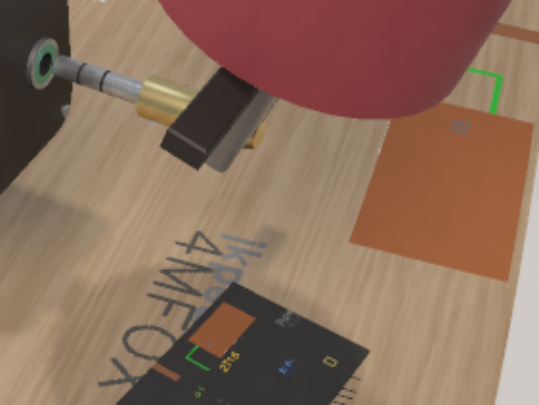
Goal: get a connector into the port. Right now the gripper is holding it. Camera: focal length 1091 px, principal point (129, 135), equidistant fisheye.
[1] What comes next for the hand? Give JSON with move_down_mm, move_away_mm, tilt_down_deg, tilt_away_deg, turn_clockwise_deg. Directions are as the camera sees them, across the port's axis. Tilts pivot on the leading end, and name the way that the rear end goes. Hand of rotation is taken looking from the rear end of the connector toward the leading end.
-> {"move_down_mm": 0.7, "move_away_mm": -3.4, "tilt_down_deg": -2, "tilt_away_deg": 3, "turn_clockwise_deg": 0}
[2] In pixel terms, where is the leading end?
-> (55, 64)
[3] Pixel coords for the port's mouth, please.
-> (45, 64)
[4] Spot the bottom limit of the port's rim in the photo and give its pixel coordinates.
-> (41, 76)
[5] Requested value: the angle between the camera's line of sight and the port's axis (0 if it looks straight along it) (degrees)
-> 63.3
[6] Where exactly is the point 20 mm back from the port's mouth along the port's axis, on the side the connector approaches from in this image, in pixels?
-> (108, 82)
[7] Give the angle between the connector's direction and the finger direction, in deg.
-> 71.7
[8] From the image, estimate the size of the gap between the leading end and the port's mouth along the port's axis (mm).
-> 1.5
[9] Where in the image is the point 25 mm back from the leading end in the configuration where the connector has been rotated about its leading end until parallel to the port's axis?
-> (134, 87)
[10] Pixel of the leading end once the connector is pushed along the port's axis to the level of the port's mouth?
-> (51, 63)
